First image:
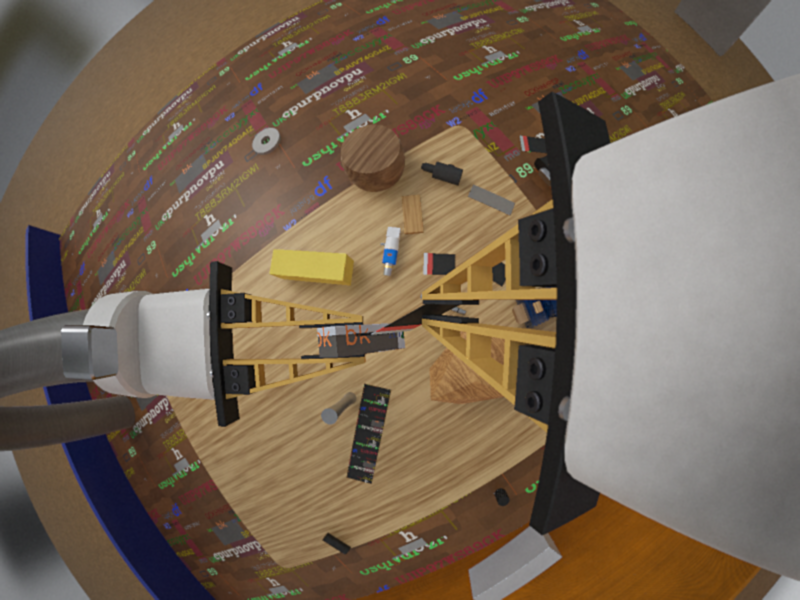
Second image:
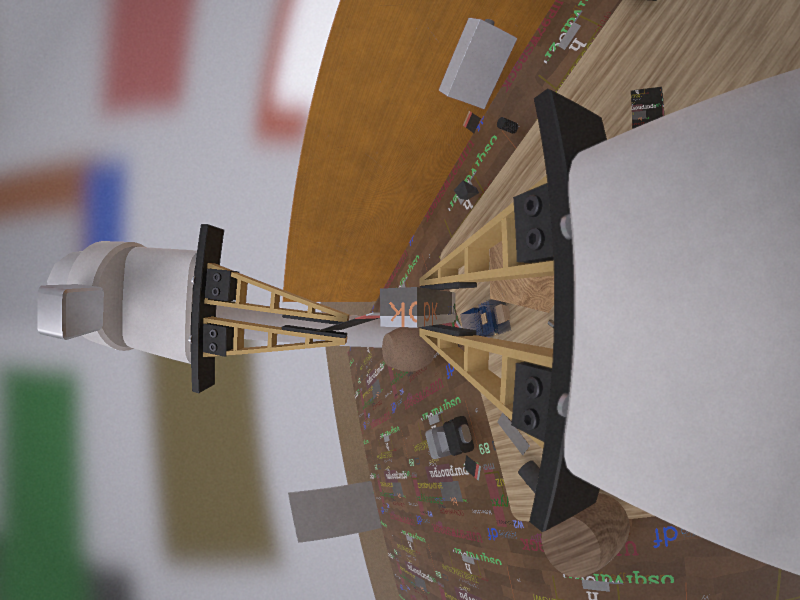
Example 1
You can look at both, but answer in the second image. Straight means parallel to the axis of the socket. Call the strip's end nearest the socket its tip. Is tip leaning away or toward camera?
away
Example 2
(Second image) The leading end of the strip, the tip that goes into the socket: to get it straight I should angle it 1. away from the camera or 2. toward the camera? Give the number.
2
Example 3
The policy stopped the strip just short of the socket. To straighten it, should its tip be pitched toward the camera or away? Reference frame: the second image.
Its tip should be pitched toward the camera.
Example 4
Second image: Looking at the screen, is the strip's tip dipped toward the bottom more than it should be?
No
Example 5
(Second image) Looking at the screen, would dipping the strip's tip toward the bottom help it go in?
Yes
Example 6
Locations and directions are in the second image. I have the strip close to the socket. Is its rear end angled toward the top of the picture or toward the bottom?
Bottom
